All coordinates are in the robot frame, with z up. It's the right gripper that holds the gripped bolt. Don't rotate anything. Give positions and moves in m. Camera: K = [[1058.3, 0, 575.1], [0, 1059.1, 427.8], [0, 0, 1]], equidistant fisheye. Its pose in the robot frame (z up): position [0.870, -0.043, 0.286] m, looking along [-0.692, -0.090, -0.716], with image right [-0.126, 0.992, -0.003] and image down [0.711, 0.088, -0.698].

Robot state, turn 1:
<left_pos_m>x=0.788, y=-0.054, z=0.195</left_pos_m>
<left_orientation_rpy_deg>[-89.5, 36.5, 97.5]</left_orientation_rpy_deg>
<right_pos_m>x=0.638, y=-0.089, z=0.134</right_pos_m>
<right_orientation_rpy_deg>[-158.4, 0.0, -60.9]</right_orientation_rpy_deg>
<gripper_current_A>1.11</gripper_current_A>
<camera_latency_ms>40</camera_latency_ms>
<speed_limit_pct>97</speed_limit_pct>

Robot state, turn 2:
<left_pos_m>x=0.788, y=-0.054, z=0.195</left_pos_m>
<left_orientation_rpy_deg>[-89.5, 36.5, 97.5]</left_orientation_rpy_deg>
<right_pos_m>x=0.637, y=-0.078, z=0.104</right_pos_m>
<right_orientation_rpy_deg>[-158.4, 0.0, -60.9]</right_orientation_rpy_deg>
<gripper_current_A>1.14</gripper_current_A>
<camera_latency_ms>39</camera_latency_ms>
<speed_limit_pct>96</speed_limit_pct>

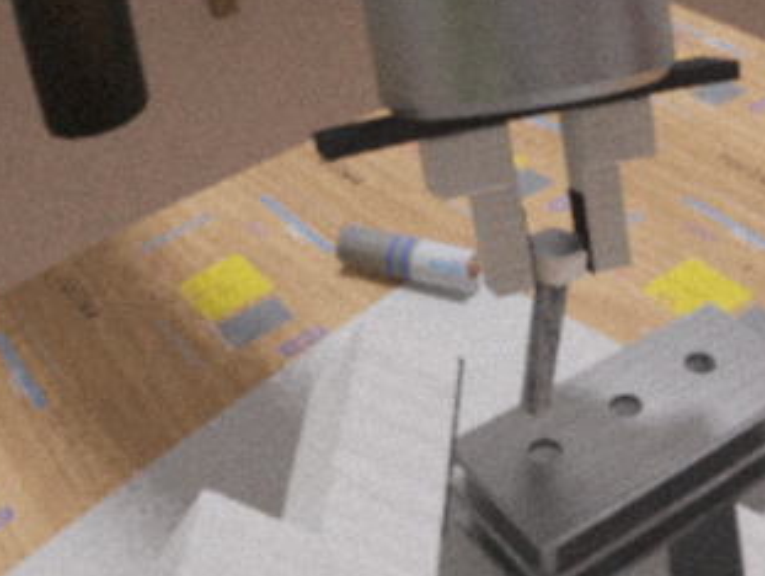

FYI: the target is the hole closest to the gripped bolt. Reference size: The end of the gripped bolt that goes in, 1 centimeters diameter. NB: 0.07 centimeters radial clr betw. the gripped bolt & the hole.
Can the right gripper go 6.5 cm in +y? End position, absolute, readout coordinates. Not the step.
x=0.637, y=-0.013, z=0.104
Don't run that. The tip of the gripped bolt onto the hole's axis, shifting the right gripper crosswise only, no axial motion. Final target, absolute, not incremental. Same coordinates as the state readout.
x=0.643, y=-0.074, z=0.104
